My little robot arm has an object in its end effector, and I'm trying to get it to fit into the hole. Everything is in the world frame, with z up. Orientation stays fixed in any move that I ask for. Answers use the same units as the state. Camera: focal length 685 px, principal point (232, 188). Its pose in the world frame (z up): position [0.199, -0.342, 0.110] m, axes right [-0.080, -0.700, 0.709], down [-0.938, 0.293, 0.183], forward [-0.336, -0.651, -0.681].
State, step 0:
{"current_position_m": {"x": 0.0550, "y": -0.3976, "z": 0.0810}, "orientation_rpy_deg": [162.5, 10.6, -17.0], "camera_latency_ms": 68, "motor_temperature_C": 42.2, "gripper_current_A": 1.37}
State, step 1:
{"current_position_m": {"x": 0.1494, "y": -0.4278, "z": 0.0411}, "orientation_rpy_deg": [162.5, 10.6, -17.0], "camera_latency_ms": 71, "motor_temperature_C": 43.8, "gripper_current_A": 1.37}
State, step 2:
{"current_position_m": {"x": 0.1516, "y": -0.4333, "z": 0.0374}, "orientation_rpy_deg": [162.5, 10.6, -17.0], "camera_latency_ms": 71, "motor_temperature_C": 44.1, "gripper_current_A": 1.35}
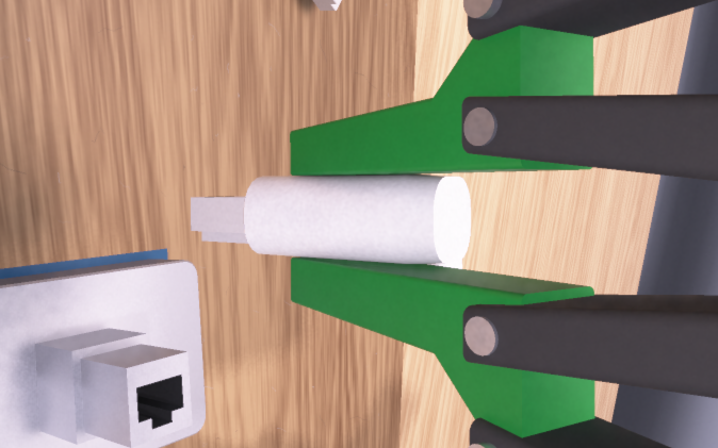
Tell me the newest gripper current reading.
1.35 A

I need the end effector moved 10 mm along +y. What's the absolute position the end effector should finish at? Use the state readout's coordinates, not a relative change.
{"x": 0.1516, "y": -0.4233, "z": 0.0374}
